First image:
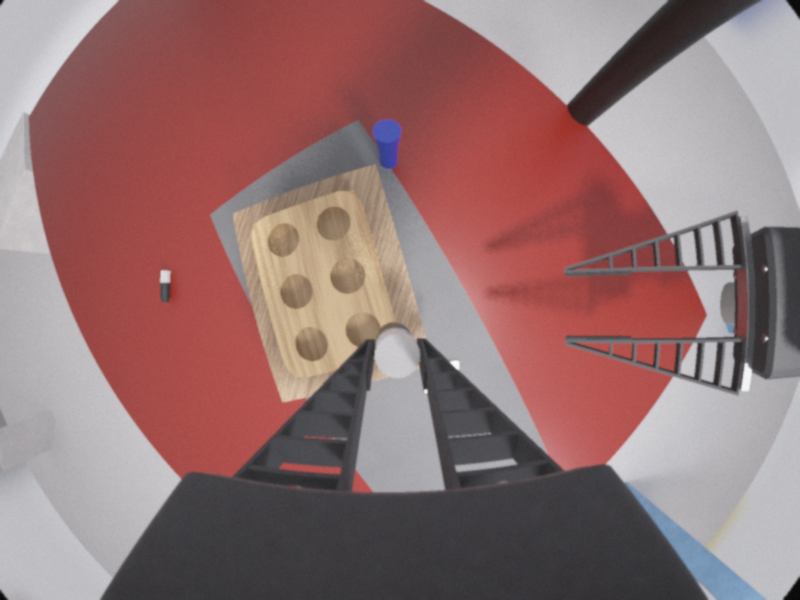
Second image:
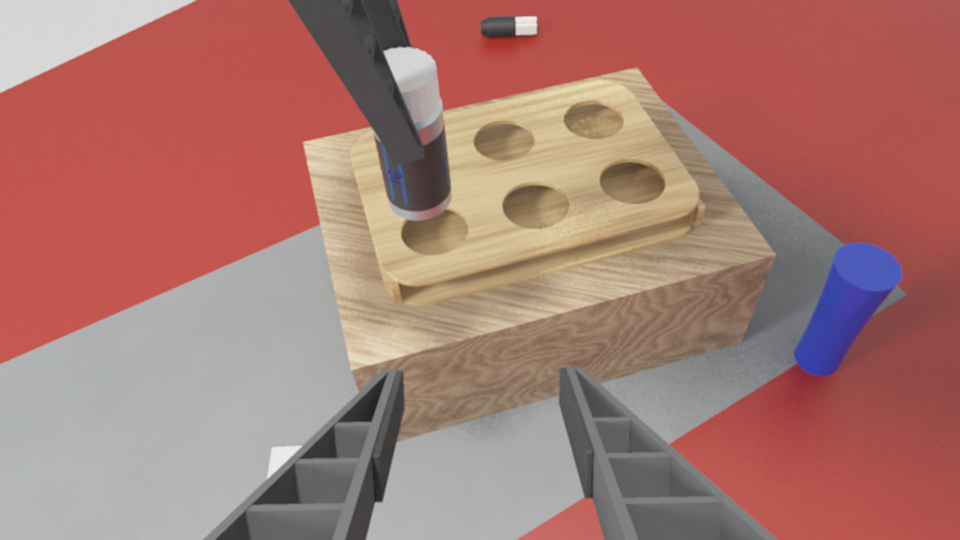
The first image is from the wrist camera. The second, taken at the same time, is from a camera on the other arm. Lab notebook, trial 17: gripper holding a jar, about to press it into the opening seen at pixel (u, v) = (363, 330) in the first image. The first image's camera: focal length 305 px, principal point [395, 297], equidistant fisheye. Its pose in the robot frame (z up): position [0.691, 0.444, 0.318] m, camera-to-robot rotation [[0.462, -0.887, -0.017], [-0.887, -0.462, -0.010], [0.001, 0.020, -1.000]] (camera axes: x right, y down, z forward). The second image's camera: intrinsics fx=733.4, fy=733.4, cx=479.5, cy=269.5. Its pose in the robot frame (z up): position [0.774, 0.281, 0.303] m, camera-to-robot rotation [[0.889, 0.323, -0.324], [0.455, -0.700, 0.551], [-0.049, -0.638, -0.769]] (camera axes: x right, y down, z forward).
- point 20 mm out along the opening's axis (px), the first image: [360, 333]
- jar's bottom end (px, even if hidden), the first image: [393, 338]
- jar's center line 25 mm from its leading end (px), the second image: [412, 147]
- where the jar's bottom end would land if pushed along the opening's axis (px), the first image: [393, 330]
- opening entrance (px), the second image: [434, 229]
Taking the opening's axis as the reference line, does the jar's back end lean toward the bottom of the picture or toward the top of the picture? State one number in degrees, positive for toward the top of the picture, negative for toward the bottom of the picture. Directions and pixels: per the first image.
0
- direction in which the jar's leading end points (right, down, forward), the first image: [-0.04, -0.02, 1.00]
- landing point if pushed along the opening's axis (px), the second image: [432, 274]
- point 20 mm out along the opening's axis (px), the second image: [429, 195]
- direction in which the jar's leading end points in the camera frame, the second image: [0.05, 0.61, 0.79]
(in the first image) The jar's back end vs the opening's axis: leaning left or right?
right
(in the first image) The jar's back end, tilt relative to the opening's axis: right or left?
right
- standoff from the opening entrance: 41 mm
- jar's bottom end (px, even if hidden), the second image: [420, 200]
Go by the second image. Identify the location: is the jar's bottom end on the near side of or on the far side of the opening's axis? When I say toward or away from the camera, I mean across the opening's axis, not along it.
near side
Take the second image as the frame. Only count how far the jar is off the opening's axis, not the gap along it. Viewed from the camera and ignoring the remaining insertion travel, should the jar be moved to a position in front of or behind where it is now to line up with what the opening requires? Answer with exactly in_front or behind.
behind
